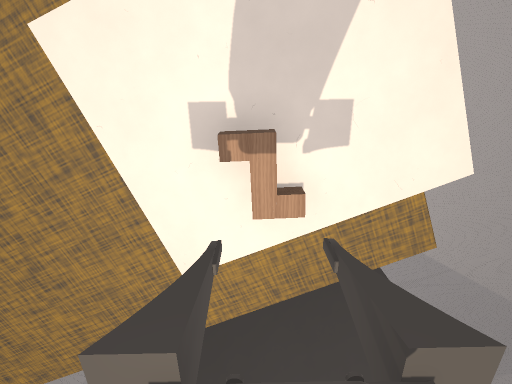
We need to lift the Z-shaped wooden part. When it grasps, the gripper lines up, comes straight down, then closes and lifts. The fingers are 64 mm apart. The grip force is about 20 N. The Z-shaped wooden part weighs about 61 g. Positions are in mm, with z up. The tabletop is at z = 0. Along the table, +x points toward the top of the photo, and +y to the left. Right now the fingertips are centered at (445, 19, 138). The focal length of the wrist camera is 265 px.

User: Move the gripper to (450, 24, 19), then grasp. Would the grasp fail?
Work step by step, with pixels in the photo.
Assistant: Open fingertips: (230, 179) and (291, 178)
Their height above the table: 19 mm
Way in: clear.
The fingers overlap it by 5 mm from their tips.
Width at the pads: 26 mm
Once gripped, the pads press on it head-on.
Weight: about 61 g
Center of mass: (263, 175), 2 mm horizontally from the middle of where it's gripped
The pads can hold that.
Answer: No

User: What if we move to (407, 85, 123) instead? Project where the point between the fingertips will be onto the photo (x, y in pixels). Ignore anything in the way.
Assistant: (180, 277)

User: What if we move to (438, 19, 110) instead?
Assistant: (269, 231)
